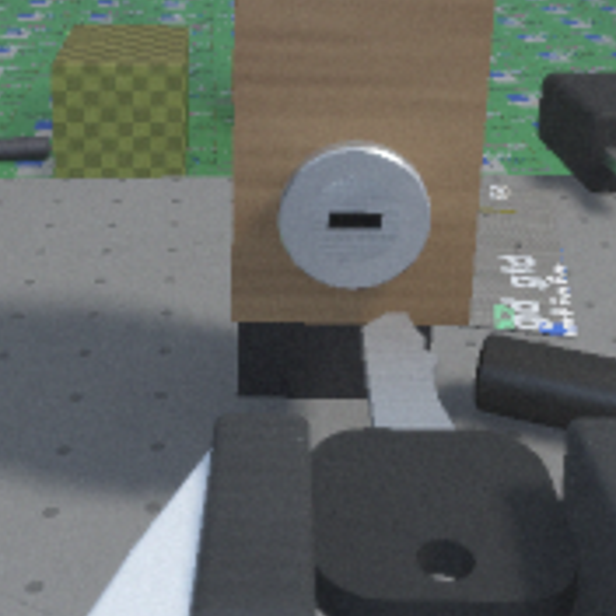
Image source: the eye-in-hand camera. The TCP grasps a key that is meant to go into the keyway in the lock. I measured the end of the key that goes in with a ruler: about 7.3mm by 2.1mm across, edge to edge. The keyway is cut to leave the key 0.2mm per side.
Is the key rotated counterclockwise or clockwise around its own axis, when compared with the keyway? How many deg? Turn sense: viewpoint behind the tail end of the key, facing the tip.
0 deg

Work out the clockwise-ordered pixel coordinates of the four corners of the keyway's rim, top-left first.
(328, 211), (382, 212), (381, 229), (327, 228)

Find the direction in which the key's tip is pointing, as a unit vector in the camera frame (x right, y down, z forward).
[-0.03, -0.25, 0.97]

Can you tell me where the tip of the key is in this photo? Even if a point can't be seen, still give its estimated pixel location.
(395, 323)

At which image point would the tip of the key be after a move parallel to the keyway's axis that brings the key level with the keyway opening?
(366, 171)

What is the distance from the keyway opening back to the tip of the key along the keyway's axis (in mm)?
43.0 mm

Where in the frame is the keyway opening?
(355, 220)

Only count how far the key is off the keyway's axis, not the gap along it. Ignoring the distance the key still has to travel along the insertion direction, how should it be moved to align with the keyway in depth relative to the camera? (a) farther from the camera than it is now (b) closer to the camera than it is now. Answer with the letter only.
a

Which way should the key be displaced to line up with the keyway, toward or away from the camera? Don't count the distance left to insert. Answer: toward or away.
away

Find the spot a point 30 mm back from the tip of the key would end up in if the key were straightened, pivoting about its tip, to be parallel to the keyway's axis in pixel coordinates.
(435, 525)

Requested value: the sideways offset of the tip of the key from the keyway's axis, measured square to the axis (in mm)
7.6 mm
